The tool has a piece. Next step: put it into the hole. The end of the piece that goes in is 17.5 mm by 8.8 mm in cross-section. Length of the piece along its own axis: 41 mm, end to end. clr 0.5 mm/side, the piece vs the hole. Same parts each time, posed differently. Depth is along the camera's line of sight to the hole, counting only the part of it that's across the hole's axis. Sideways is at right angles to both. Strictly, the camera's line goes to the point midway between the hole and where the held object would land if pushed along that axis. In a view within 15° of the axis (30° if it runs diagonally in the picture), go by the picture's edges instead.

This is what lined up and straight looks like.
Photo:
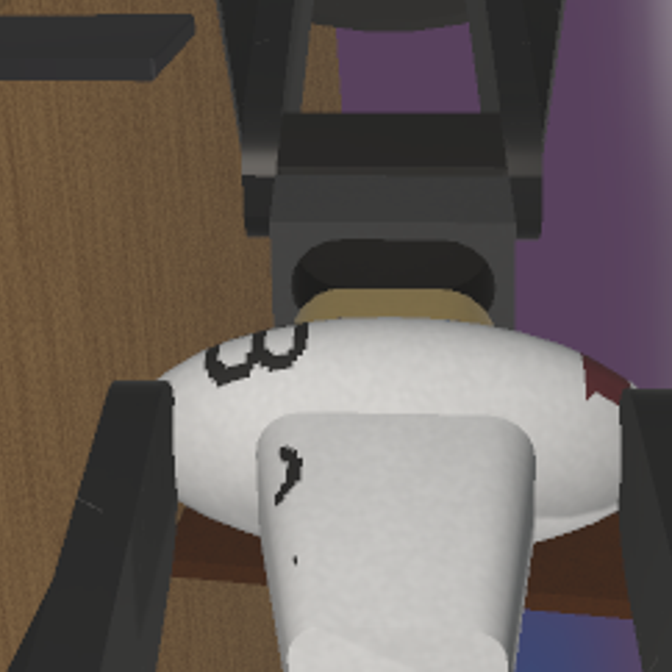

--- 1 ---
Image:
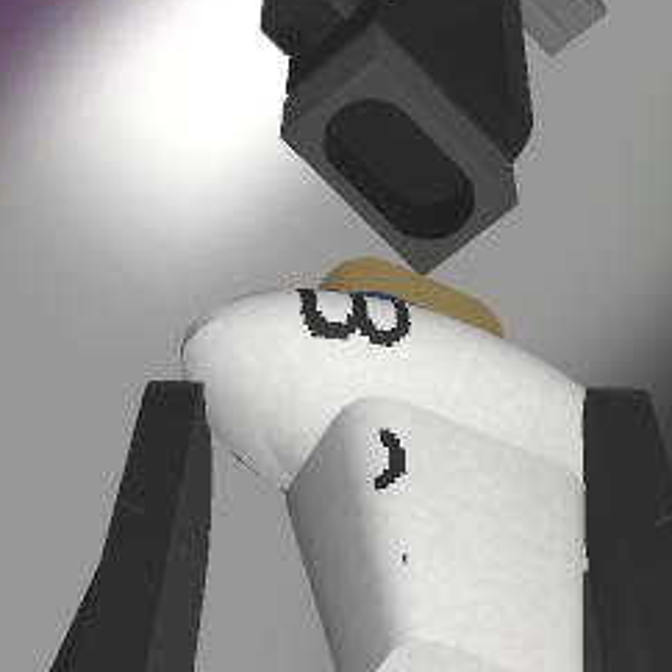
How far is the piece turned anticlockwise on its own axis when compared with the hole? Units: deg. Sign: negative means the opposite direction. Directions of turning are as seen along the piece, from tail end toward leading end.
19
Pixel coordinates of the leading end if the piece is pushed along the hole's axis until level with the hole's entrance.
[403, 156]

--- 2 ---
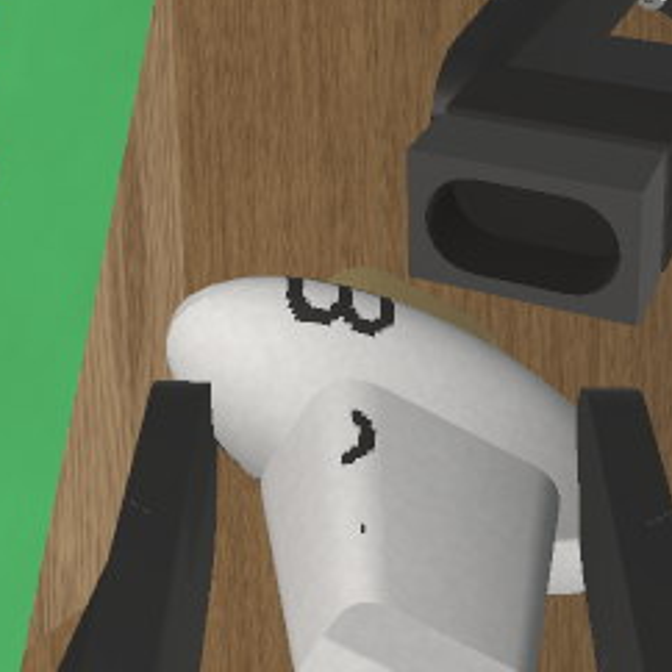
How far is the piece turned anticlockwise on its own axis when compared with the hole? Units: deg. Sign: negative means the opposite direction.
-31
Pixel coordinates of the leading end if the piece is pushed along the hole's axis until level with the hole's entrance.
[458, 257]

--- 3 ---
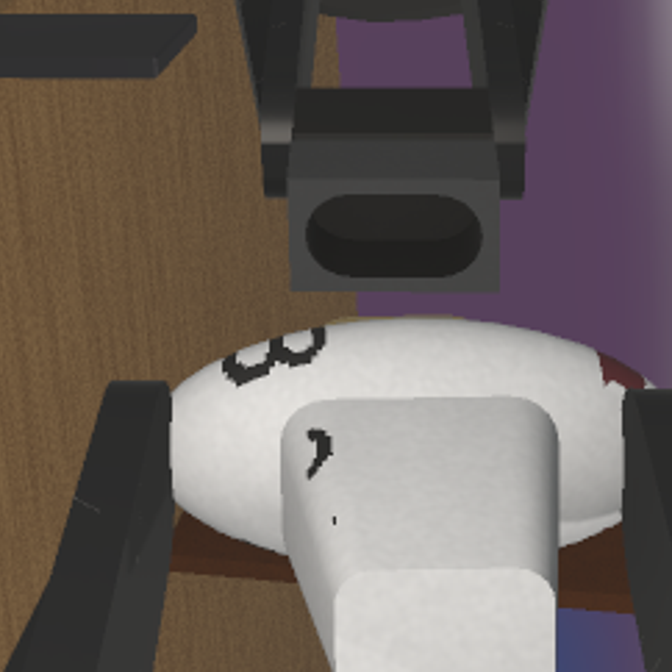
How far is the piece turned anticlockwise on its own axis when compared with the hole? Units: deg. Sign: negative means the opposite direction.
0
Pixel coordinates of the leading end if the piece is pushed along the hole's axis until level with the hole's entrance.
[395, 194]

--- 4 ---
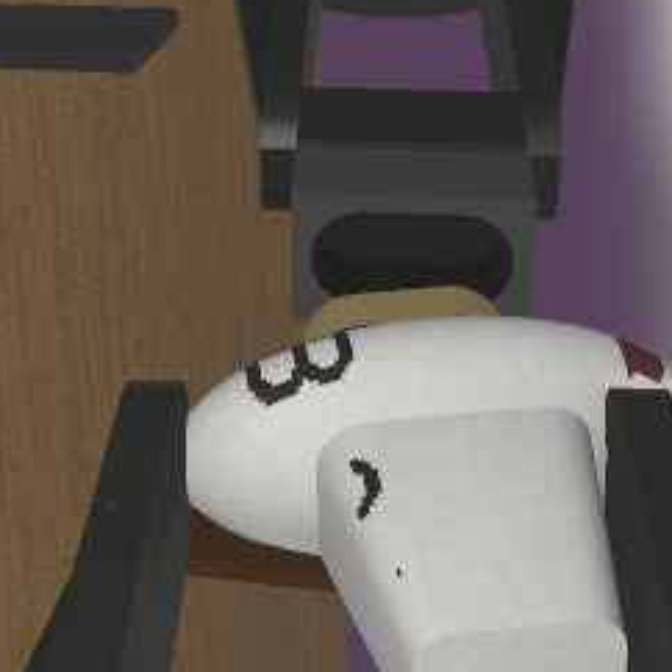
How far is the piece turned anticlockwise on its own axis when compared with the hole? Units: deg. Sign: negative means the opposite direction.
2
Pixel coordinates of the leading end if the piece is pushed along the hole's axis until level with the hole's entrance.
[399, 278]

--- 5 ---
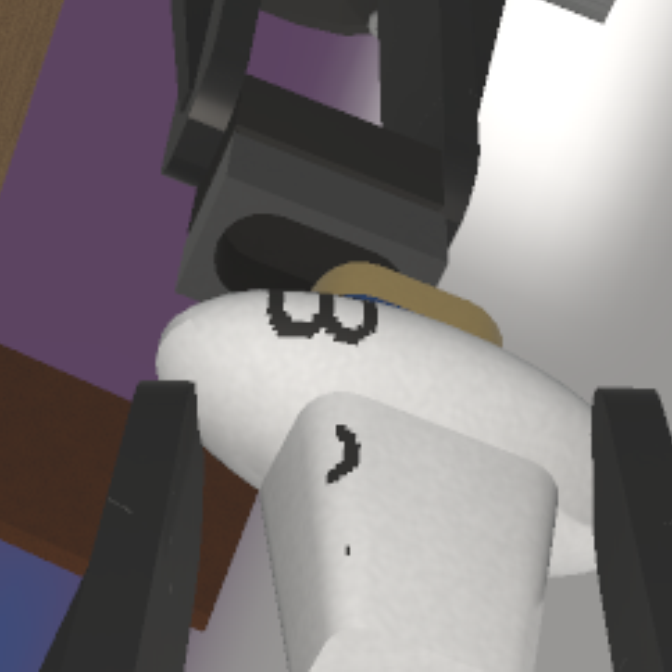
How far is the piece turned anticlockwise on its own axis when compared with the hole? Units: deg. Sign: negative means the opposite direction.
-1
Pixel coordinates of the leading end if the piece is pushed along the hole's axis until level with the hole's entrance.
[403, 264]

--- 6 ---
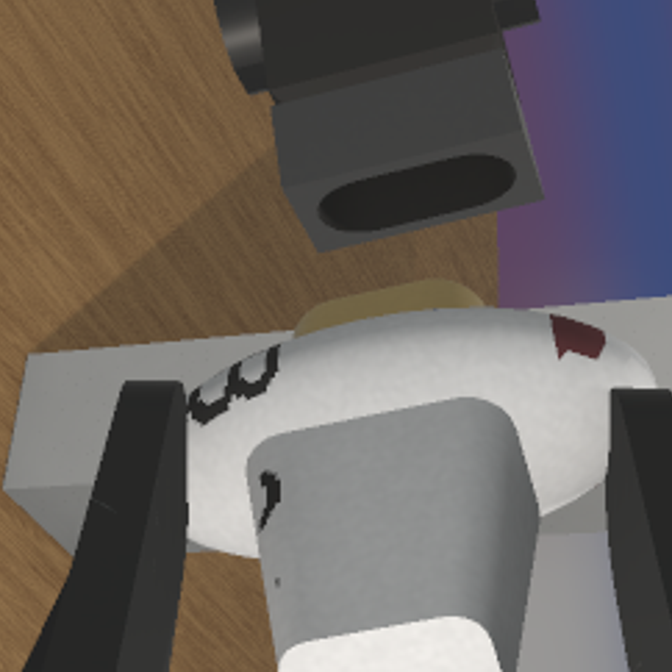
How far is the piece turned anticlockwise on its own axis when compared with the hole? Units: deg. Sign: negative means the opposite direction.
0
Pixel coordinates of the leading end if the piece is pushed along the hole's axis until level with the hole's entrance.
[368, 206]

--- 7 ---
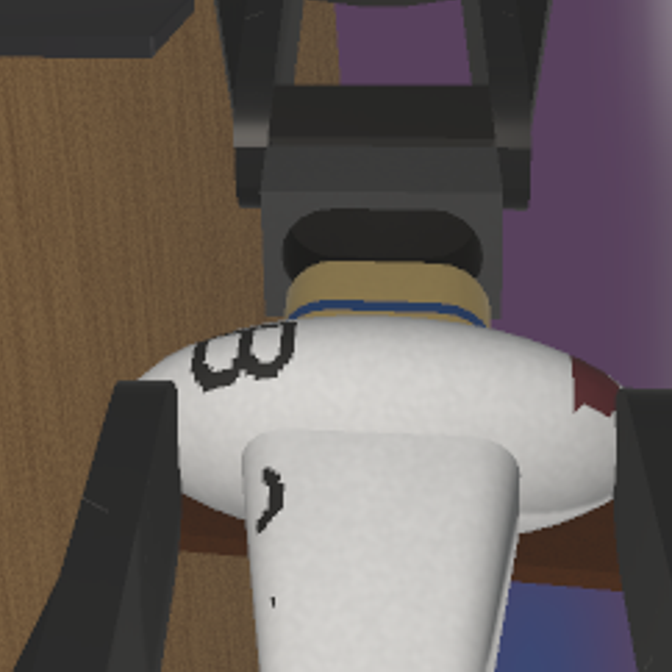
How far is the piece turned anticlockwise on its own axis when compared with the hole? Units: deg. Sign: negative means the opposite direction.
0
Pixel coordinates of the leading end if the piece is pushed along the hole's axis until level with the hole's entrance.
[387, 240]
